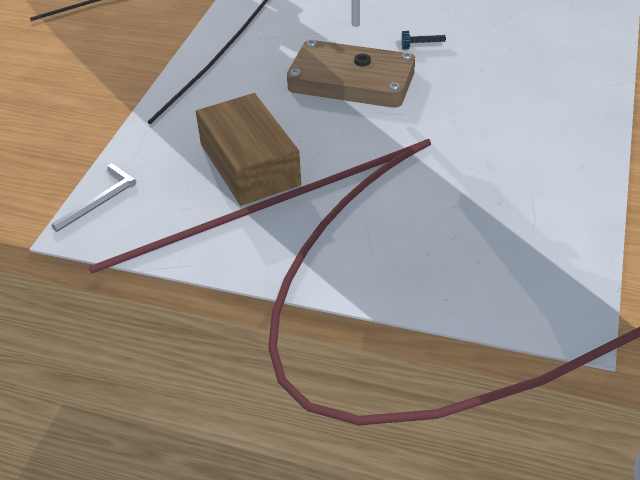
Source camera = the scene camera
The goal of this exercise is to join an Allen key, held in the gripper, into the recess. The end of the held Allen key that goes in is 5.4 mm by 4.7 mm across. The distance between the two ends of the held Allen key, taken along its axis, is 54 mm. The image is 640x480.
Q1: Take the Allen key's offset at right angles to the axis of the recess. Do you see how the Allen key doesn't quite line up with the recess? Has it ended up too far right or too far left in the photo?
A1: It's ended up too far left.
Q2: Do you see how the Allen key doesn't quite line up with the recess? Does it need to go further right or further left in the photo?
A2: It needs to go further right.
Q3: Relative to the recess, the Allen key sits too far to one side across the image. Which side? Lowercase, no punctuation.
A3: left
